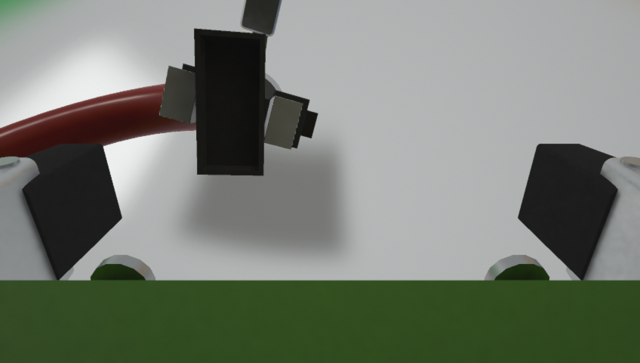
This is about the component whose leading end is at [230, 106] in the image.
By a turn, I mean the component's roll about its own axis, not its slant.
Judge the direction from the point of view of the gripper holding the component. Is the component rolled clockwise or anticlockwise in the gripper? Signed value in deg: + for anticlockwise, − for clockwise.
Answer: -13

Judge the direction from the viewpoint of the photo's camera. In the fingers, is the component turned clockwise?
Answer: no

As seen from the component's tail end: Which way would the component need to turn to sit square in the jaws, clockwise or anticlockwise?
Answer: anticlockwise
